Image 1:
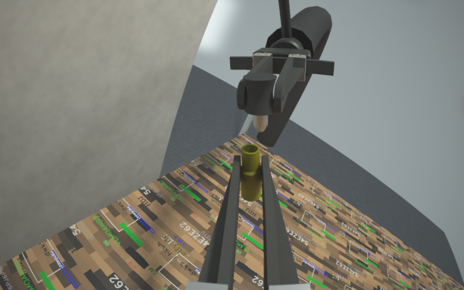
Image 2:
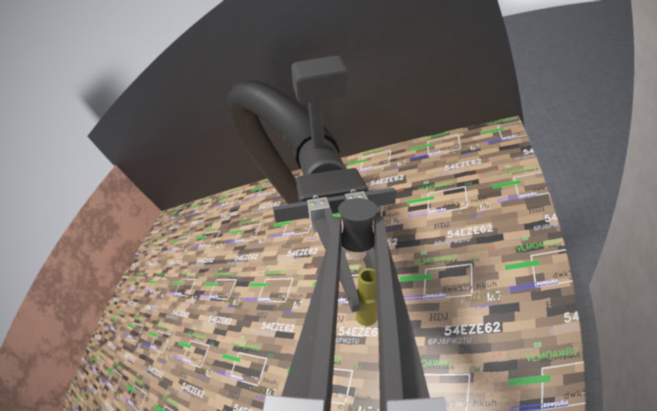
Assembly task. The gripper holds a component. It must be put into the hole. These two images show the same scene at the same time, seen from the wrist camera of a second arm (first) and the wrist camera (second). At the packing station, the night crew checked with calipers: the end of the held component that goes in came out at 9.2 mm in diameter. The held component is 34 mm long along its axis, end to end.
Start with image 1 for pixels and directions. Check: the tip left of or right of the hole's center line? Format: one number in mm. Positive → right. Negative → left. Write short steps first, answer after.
Tip at [260, 130], hole at [250, 148]
Gap along the axis ≈ 14.6 mm
Pushed straight in, it lands at [260, 149]
Its miss has a component of 9.5 px right
Scale that way ≈ 1.5 px/mm
Offset = 9.5 / 1.5 = 6.3 mm
=> 6.3
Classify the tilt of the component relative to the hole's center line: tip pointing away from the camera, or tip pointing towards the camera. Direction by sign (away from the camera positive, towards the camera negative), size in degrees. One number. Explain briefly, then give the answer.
If it were straight, the component would be seen about 62° from end-on
It's seen about 62° from end-on
Its tail end leans 62 - 62 = 0°
=> 0
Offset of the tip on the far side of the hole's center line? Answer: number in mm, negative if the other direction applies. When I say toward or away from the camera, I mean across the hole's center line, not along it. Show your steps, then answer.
Image 1: tip at [260, 130], hole at [250, 148]
Image 2: tip at [357, 259], hole at [368, 275]
Let g be the gap along the axis, d the offset away from image 1's camera, and s the offset to the right in image 1
s ≈ 6.4 mm
In image 1 it looks 11.6 mm out along the axis: 0.84 g + 0.54 d - 0.01 s = 11.6
In image 2 it looks 9.3 mm out along the axis: 0.67 g - 0.71 d - 0.21 s = 9.3
Solving: g = 14.6 mm, d = -1.2 mm
=> -1.2
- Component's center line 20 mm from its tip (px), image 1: [260, 100]
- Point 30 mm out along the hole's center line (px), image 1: [249, 106]
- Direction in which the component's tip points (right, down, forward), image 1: [0.06, 0.85, 0.52]
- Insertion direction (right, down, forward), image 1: [0.06, 0.85, 0.52]
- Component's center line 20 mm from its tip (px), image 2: [357, 231]
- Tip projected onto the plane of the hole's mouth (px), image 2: [357, 276]
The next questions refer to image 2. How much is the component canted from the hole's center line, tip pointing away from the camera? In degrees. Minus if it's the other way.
0
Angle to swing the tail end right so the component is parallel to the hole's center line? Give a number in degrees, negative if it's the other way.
0
